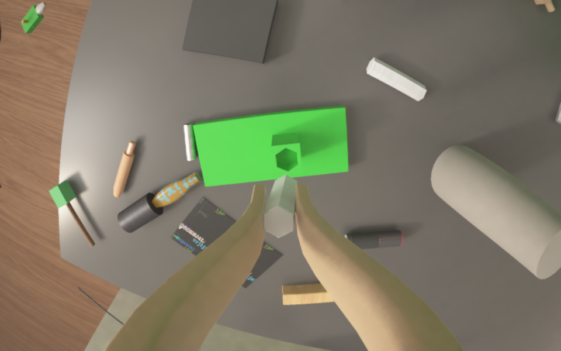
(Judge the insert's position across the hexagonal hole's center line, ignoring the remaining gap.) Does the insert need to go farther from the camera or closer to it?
Closer to the camera, by 4.6 mm.
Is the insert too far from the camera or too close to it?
Too far from the camera, by 4.6 mm.
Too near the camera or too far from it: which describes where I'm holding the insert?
Too far from it.
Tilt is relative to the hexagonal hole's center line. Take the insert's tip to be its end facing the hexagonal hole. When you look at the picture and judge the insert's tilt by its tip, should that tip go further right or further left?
The tip should go further left.
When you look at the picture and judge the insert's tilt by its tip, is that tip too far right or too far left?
The tip is too far right.
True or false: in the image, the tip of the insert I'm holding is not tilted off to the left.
True
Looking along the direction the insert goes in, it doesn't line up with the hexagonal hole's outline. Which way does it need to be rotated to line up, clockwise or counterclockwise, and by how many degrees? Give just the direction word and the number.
counterclockwise 6
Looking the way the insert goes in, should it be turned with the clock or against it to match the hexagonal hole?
Against it
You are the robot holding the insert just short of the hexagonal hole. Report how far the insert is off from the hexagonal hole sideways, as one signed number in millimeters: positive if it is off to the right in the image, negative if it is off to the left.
-1.5 mm
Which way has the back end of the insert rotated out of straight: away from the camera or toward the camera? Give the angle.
Toward the camera, 7°
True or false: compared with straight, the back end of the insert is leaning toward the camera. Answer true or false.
true
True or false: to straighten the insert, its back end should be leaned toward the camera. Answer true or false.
false
